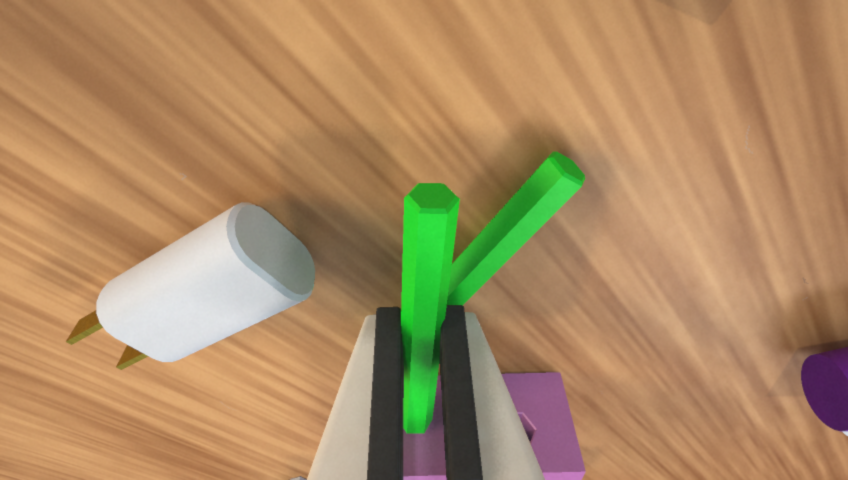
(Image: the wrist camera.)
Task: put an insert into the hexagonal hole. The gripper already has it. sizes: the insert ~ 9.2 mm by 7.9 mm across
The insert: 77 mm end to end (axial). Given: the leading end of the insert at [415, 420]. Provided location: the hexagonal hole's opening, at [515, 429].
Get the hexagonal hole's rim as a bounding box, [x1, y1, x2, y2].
[496, 413, 534, 447]

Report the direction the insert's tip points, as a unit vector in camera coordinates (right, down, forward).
[-0.05, 0.73, 0.68]

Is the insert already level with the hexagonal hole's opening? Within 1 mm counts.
yes

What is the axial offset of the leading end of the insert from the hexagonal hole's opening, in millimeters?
0

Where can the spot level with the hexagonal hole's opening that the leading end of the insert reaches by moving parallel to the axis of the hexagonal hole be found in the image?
[415, 421]

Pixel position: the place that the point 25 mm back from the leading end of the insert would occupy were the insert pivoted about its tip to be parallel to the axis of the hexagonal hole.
[412, 370]

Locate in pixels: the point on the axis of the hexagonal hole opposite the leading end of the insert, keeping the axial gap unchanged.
[515, 429]

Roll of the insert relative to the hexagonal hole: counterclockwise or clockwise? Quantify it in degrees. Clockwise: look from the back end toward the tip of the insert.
0.3° counterclockwise

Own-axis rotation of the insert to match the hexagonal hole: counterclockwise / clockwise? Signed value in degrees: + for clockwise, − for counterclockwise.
+0.3

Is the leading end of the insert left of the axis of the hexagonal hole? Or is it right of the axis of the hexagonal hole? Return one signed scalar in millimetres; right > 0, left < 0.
-27

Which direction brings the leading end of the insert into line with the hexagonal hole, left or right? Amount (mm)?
27 mm right

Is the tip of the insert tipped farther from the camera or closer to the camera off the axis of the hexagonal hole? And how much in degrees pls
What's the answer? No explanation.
0.6° closer

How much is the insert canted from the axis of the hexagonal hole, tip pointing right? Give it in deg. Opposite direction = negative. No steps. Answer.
-3.4
